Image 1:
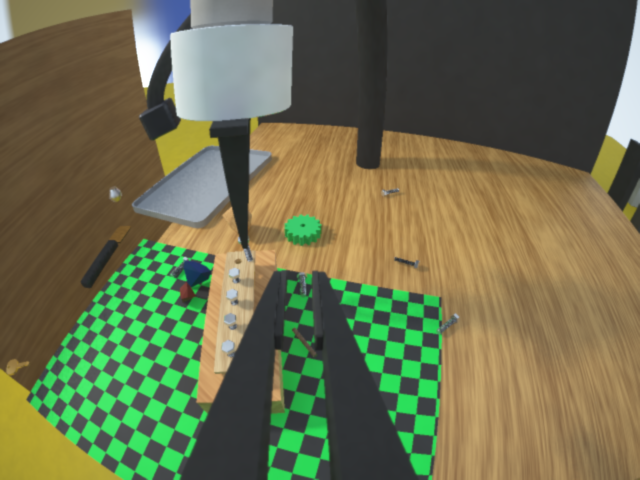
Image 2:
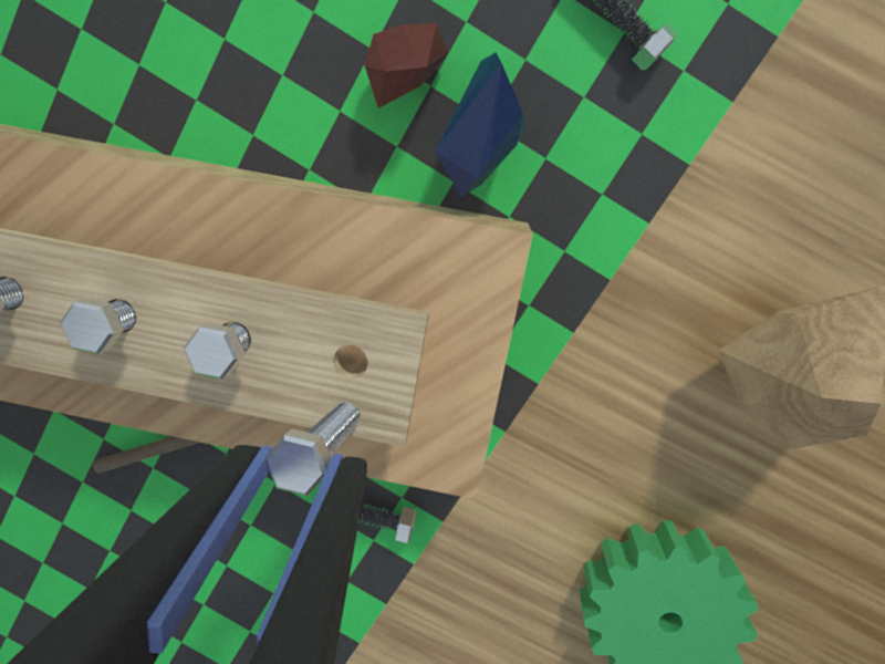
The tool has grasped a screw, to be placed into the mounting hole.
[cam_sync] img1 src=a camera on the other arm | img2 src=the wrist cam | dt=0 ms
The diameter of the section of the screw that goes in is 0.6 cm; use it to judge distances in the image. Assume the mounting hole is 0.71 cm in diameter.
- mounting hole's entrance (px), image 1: (238, 261)
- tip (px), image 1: (250, 259)
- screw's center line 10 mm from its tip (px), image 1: (247, 252)
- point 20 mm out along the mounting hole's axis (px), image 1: (234, 245)
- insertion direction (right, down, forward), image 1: [0.00, 0.75, 0.67]
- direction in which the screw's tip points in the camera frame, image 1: [0.05, 0.69, 0.72]
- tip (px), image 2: (347, 415)
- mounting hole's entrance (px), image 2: (350, 362)
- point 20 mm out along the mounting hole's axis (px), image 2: (323, 395)
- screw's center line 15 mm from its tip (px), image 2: (322, 439)
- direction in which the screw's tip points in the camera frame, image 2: [0.15, -0.16, 0.98]
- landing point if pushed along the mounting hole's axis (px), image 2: (347, 414)
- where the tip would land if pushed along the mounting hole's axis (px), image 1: (250, 259)
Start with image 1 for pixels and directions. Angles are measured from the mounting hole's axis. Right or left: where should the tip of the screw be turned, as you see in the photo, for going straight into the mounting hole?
left
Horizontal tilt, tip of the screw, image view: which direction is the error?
Right
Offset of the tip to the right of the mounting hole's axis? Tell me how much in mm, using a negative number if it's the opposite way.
11.3
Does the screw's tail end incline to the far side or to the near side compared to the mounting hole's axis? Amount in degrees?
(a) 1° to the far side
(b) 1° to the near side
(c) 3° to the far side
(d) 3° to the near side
d
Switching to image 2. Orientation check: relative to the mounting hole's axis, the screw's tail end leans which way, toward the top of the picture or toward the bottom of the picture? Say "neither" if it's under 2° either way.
up
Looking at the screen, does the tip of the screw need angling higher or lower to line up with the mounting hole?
Higher
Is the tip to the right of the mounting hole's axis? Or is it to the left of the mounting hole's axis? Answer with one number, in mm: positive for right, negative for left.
-1.0
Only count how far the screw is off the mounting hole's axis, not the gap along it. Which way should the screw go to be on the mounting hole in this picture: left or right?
right
